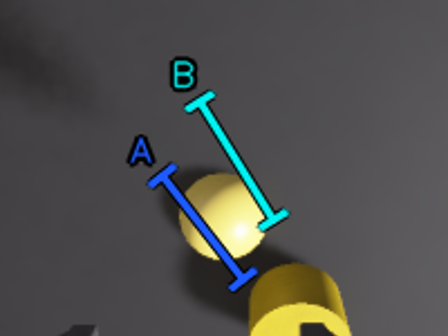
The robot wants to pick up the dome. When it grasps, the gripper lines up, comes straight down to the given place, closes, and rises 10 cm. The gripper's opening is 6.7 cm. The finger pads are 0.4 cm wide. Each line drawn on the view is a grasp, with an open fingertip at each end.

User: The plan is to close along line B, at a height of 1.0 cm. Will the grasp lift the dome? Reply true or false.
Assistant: false
